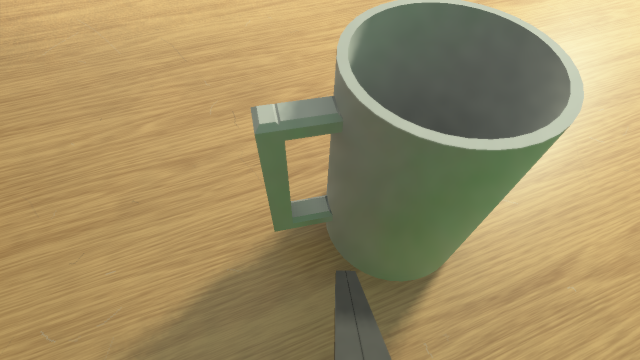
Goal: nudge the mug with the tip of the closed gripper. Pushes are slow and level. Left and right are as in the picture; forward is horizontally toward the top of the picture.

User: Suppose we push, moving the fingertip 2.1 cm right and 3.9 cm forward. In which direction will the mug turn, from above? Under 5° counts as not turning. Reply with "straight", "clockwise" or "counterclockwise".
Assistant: straight
